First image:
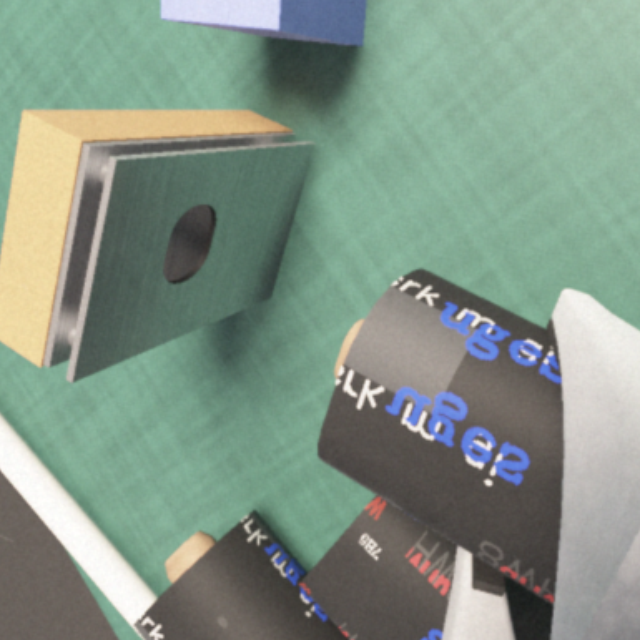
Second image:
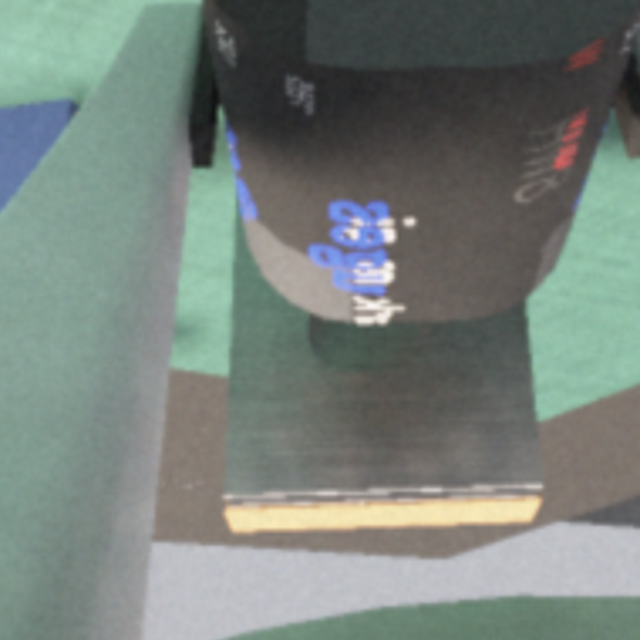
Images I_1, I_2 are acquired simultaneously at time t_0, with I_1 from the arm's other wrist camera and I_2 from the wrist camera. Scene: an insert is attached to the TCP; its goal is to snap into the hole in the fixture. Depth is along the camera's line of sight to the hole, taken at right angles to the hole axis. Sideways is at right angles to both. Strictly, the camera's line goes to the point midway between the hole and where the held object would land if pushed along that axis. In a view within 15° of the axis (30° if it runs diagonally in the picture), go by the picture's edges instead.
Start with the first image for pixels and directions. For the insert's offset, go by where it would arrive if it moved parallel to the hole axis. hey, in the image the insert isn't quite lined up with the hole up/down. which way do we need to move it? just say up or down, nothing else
up

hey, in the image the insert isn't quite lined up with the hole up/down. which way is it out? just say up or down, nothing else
down
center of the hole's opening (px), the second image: [368, 327]
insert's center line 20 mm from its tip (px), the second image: [410, 137]
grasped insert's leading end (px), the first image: [350, 348]
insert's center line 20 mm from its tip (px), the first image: [438, 396]
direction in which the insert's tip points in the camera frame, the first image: [-0.87, -0.40, 0.28]
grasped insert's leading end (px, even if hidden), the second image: [405, 207]
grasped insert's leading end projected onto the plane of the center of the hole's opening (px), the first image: [193, 261]
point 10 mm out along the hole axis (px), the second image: [369, 305]

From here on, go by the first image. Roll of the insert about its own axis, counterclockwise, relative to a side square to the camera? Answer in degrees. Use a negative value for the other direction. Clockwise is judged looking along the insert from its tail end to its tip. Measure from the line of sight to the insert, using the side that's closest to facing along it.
32

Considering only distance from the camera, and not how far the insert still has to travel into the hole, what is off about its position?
It is too far from the camera

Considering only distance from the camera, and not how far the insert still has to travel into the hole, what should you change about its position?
Move it closer to the camera
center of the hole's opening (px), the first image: [190, 244]
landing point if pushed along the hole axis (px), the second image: [398, 314]
